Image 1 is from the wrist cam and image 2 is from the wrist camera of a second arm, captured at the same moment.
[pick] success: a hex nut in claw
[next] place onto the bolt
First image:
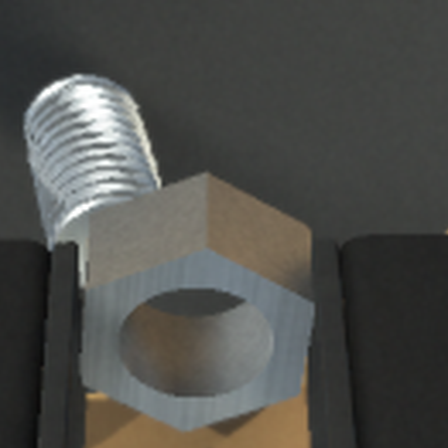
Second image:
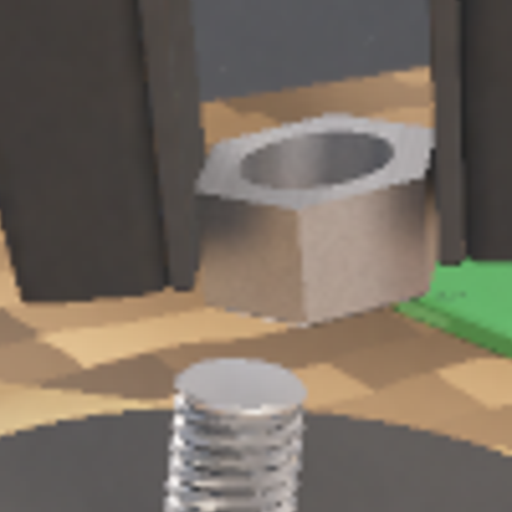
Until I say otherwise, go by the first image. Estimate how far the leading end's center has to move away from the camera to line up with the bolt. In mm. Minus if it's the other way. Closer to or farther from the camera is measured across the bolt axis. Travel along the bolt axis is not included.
2

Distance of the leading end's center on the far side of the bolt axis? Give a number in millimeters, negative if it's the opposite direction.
-2

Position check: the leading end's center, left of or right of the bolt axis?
right

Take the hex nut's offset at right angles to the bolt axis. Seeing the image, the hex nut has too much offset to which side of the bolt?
The right
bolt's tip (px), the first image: (112, 246)
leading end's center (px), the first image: (194, 263)
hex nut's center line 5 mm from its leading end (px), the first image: (195, 322)
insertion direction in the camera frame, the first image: [-0.17, -0.61, 0.78]
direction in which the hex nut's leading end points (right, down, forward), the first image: [0.01, -0.65, 0.76]
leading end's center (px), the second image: (324, 277)
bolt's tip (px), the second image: (241, 383)
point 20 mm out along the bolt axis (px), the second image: (276, 23)
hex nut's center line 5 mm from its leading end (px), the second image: (318, 191)
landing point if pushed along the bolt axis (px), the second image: (313, 371)
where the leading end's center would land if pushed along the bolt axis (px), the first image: (177, 205)

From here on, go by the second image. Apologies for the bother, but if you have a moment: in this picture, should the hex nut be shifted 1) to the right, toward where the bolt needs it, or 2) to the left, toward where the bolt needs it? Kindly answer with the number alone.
2

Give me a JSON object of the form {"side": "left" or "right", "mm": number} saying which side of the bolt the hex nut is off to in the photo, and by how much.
{"side": "right", "mm": 4}
